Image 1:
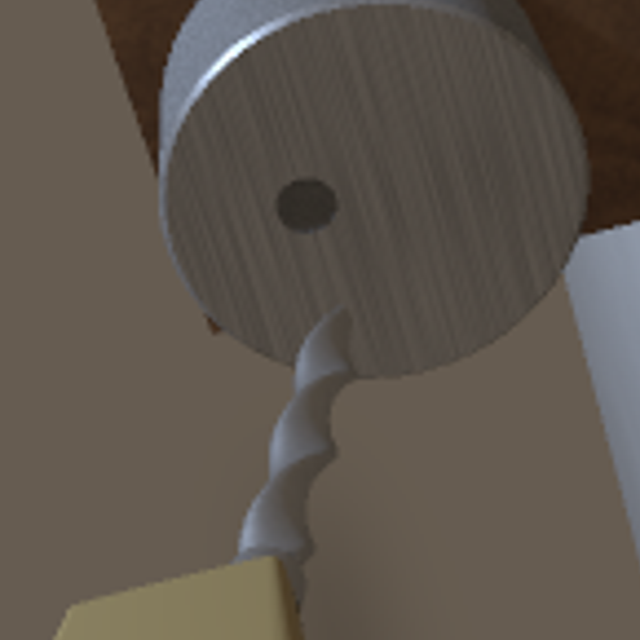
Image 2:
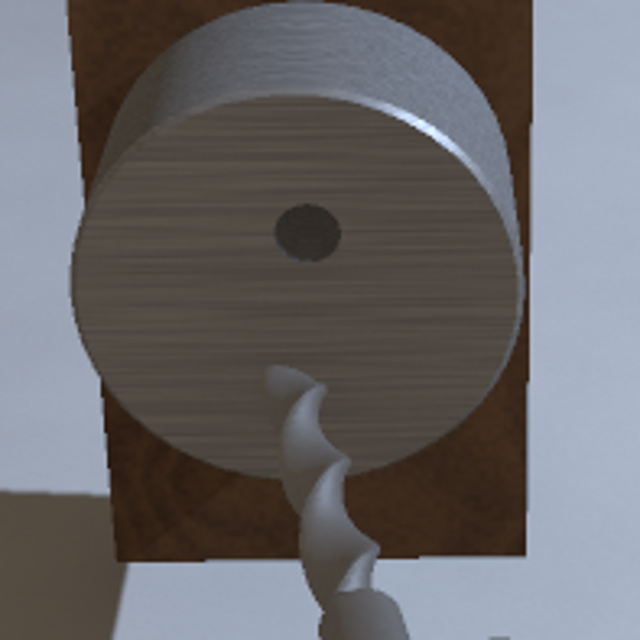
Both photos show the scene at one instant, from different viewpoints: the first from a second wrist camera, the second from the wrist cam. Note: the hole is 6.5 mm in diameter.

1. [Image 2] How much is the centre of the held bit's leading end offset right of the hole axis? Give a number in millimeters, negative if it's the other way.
-0.3
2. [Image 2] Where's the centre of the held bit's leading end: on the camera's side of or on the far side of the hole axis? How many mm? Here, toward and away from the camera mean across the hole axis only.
1.2 mm to the far side
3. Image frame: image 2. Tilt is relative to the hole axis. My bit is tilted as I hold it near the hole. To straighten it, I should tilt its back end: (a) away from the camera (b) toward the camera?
a
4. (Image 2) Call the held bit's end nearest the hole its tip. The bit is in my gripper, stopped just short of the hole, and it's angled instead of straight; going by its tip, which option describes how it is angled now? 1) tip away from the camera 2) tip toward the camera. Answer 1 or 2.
1
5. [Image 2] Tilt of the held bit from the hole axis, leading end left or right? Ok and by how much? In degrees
9° left
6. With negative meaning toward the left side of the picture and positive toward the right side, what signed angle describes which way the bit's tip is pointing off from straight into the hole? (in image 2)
-9°
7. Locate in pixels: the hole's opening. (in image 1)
(306, 206)
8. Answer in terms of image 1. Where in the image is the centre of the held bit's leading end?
(337, 333)
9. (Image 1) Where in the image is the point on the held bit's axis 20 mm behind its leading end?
(306, 441)
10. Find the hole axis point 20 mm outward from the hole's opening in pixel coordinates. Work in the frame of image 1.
(320, 307)
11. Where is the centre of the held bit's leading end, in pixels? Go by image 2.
(291, 382)
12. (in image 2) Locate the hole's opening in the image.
(307, 233)
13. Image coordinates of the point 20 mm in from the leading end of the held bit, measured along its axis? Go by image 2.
(321, 488)
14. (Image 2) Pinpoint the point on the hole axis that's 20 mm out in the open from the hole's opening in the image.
(297, 343)
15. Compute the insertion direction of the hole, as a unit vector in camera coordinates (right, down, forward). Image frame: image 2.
[0.00, -0.37, 0.93]
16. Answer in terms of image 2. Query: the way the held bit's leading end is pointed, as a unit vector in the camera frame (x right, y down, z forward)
[-0.17, -0.20, 0.96]
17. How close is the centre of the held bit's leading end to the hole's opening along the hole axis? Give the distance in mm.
24.4 mm
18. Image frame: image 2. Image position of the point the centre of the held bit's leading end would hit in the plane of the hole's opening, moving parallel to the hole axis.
(304, 244)
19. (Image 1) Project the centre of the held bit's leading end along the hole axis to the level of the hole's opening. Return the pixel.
(318, 206)
